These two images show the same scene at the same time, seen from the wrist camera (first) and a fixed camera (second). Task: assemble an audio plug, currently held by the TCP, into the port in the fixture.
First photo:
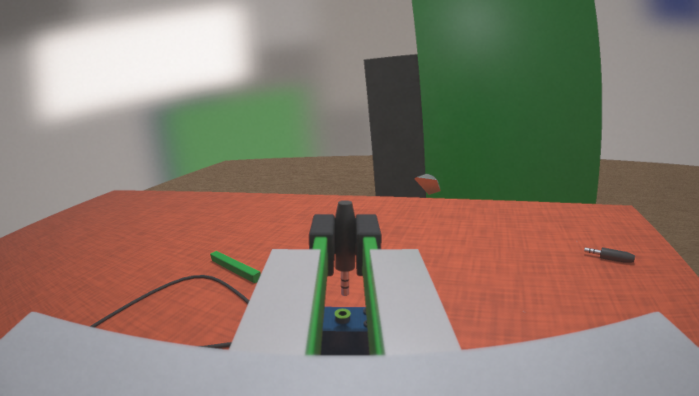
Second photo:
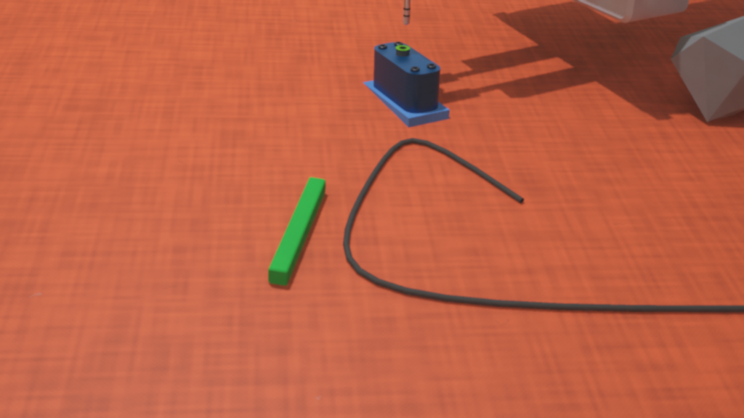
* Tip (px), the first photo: (345, 294)
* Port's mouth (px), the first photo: (342, 313)
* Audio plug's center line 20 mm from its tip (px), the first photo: (345, 254)
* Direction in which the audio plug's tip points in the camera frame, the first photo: [0.00, 0.95, 0.31]
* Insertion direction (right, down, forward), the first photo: [0.00, 0.95, 0.31]
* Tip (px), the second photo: (406, 24)
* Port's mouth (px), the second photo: (402, 47)
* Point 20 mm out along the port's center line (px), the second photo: (404, 9)
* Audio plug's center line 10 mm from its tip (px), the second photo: (407, 4)
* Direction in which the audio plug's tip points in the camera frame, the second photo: [-0.02, 0.86, 0.51]
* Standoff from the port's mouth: 12 mm
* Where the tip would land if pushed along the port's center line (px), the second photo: (405, 46)
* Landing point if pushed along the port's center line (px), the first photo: (345, 316)
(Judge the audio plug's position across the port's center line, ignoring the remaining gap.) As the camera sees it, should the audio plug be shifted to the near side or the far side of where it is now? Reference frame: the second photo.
the near side
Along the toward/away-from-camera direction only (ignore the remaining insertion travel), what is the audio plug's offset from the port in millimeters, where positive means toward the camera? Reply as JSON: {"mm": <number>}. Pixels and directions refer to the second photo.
{"mm": -2}
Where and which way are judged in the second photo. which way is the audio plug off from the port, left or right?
right
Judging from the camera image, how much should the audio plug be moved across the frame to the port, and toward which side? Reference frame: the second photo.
1 mm toward the left
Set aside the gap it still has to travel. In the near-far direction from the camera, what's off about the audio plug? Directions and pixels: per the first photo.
It's too near the camera.
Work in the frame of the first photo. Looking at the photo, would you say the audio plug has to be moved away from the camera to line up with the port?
Yes
